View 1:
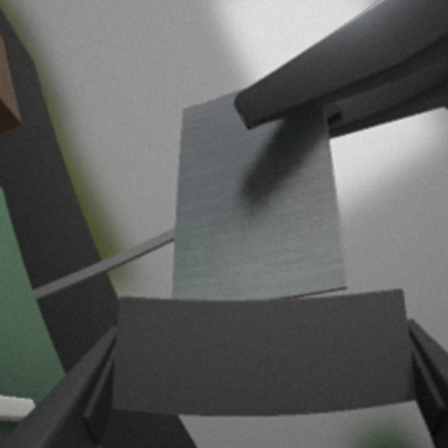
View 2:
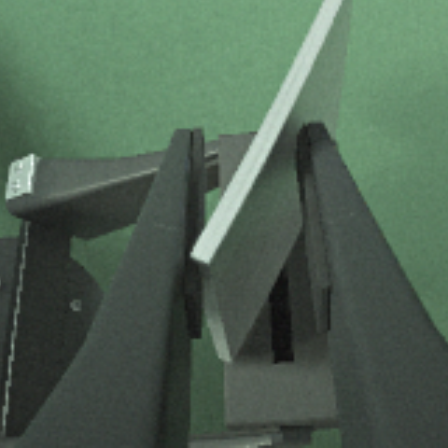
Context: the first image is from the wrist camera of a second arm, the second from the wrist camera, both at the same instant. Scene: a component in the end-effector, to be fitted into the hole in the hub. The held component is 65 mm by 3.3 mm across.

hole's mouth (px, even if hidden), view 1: [243, 307]
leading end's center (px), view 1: [253, 302]
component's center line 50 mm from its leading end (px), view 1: [249, 173]
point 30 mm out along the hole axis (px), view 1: [242, 225]
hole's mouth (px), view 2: [276, 248]
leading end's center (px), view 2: [280, 257]
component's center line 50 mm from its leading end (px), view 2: [282, 188]
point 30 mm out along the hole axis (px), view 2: [276, 211]
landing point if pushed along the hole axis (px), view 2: [280, 259]
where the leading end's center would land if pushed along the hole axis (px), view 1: [253, 307]

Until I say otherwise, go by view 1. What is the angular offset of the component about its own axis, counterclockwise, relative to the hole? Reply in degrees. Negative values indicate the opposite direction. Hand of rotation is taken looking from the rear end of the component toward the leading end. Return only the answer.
-26

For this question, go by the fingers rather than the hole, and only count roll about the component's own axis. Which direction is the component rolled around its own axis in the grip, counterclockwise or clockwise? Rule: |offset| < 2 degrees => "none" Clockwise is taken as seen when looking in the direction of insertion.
clockwise

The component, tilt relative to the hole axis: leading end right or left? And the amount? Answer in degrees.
right, 1 degree

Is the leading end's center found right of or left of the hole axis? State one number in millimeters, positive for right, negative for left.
3.3

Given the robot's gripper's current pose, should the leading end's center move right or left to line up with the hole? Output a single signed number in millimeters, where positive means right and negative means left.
-3.3
